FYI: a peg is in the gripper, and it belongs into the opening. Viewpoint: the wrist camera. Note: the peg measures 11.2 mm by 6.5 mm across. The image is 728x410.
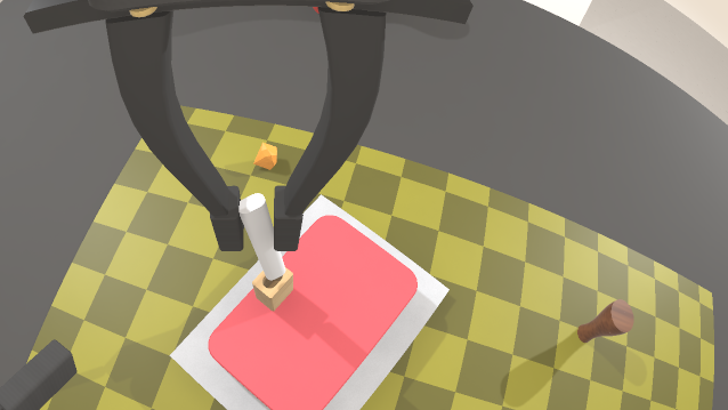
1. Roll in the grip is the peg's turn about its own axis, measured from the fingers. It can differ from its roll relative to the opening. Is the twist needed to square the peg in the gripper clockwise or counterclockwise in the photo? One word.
clockwise
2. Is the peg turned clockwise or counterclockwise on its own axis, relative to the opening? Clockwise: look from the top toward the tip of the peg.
clockwise
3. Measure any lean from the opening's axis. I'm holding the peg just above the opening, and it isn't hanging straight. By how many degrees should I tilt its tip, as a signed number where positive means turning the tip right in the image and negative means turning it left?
-5°
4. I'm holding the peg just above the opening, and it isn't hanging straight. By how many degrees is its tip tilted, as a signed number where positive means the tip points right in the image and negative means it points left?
5°
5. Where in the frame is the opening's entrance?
[272, 278]
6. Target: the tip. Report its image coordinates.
[275, 272]
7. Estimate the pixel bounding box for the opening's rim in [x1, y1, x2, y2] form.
[262, 268, 282, 288]
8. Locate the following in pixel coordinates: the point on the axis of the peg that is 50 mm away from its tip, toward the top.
[260, 229]
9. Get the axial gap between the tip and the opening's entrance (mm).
8 mm
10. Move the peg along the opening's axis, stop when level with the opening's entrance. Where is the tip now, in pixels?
[276, 277]
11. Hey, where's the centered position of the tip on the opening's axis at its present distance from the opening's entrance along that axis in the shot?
[271, 272]
